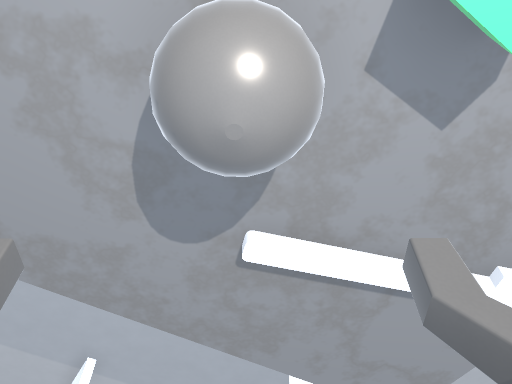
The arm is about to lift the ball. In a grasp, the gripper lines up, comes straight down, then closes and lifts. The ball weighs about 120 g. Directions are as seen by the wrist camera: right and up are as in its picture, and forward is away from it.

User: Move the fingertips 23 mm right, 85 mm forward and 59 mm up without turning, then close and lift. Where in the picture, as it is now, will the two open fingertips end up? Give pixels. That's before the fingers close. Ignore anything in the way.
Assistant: (183, 79) and (396, 79)

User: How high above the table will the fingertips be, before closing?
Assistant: 39 mm

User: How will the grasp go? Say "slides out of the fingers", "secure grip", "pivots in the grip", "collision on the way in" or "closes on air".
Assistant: collision on the way in

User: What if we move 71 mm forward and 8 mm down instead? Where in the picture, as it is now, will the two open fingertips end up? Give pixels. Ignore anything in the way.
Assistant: (114, 250) and (345, 250)

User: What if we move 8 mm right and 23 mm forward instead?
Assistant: (91, 242) and (407, 242)

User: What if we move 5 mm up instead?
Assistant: (19, 230) and (405, 229)

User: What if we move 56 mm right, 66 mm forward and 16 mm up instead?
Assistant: (266, 187) and (503, 186)
